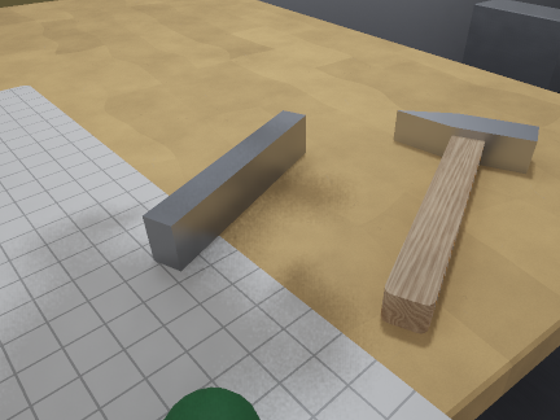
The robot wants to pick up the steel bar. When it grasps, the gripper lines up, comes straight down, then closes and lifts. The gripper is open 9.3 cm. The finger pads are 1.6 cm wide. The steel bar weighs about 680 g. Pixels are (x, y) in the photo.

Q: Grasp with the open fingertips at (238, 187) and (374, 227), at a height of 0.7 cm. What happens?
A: A finger hits the steel bar on the way in.
